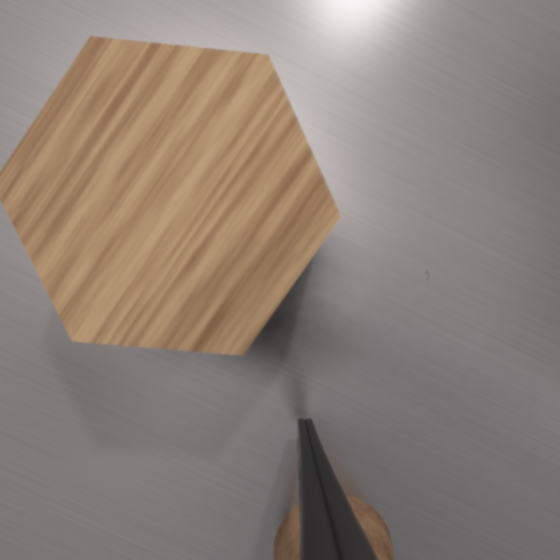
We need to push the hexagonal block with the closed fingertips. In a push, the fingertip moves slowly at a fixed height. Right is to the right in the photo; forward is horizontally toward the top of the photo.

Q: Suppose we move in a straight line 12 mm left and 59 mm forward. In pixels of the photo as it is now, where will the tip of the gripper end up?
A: [266, 247]

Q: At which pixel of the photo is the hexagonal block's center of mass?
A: [189, 213]

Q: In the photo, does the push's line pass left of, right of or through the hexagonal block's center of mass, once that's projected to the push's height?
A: Right of it

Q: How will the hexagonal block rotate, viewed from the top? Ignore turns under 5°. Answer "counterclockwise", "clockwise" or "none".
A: counterclockwise
